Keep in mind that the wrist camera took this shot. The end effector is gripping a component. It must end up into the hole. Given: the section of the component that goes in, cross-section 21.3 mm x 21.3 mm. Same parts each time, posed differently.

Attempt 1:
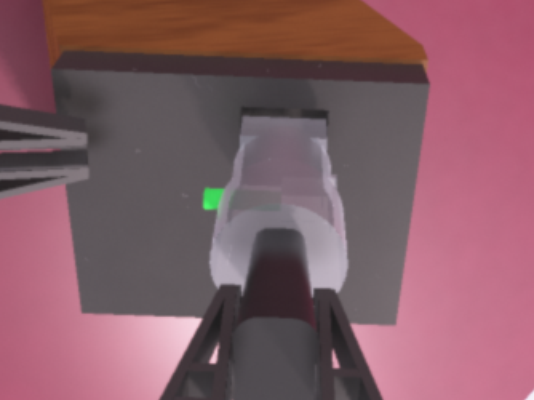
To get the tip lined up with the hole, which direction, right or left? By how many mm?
0.0 mm

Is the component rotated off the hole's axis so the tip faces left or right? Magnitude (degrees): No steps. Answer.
0 degrees

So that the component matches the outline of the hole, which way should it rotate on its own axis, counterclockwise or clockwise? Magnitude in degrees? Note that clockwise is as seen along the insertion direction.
0 degrees

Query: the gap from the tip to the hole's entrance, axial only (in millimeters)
2.9

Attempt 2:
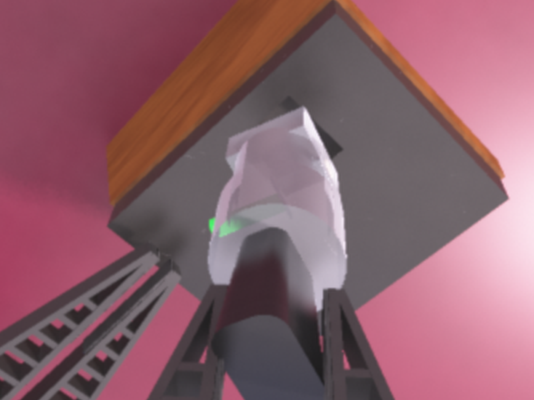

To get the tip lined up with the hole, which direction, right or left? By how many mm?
1.0 mm right

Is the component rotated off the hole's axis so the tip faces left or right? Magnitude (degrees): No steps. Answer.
1 degree right

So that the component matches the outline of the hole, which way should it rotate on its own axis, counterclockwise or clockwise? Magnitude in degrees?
19 degrees counterclockwise

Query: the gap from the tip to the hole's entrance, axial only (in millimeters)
21.5

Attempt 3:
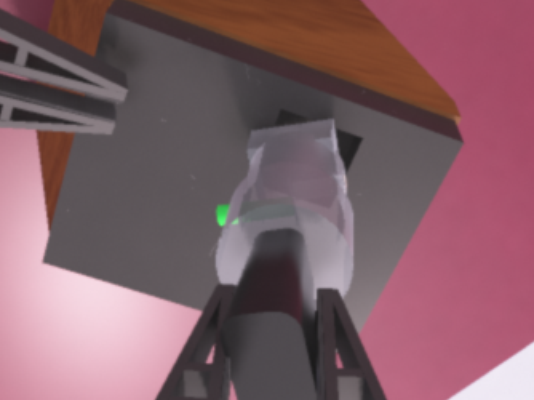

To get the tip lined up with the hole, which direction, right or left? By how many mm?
1.9 mm right

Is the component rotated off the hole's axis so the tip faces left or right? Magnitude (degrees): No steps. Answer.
3 degrees right

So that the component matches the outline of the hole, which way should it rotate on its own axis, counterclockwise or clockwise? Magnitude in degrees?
31 degrees clockwise

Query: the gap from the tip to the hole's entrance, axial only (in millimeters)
1.1

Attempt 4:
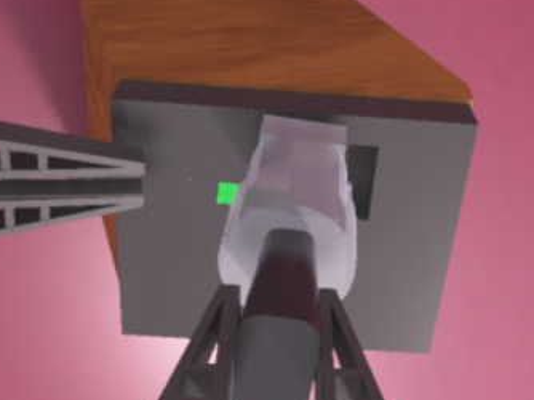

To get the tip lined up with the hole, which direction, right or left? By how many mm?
8.2 mm right

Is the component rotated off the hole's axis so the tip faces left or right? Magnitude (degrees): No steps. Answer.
3 degrees right

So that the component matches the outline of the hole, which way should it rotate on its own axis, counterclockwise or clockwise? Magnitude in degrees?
3 degrees counterclockwise

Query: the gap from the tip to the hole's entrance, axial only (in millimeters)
3.4

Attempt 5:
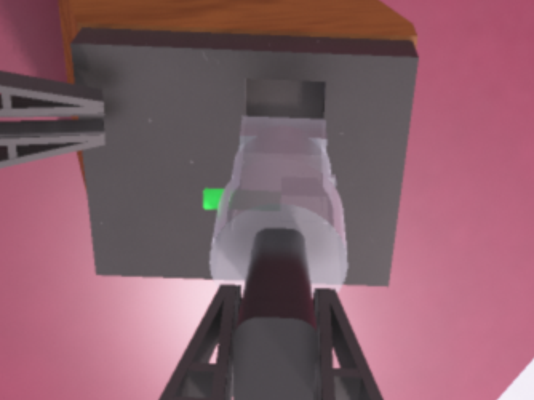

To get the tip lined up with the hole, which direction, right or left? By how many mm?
0.0 mm

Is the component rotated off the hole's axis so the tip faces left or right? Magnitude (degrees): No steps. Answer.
0 degrees

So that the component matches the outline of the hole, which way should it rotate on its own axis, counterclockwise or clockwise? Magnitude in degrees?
0 degrees

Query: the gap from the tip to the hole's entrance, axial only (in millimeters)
24.1

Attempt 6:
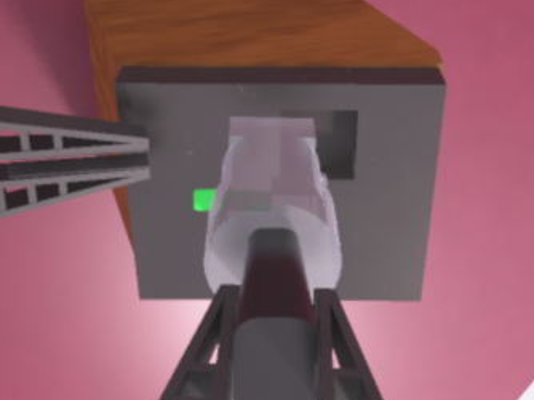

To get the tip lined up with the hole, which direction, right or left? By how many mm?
13.5 mm right

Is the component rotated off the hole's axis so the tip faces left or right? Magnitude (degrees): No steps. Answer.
1 degree left

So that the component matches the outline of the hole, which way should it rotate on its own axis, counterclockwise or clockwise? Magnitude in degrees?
2 degrees counterclockwise

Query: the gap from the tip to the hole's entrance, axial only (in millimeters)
29.6

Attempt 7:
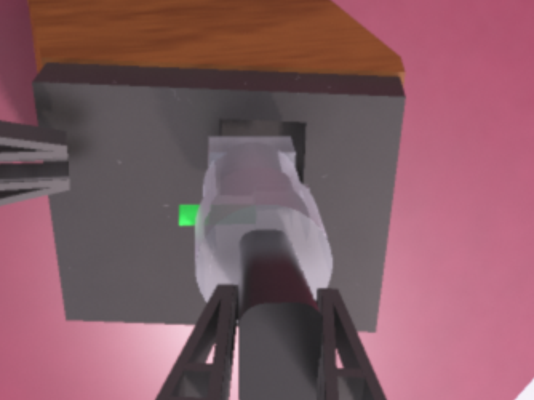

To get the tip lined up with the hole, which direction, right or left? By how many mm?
3.2 mm right

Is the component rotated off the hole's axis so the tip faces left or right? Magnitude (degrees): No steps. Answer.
6 degrees left

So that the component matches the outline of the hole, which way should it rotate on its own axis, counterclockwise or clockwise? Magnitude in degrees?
0 degrees

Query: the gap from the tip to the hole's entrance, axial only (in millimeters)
4.6

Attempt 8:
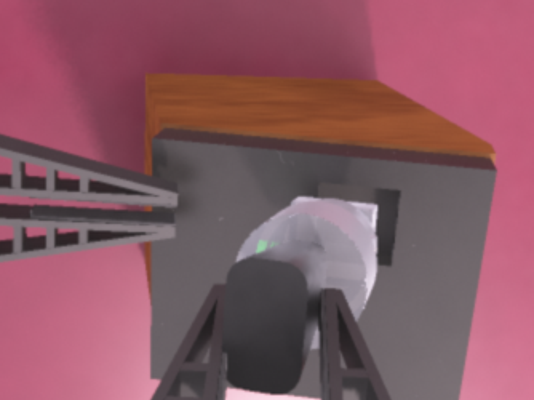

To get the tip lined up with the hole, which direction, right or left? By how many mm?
5.1 mm right

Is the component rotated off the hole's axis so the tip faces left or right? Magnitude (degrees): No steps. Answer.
6 degrees right

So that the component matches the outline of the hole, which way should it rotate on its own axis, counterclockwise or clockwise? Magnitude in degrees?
1 degree clockwise

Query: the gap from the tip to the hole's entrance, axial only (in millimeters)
10.7
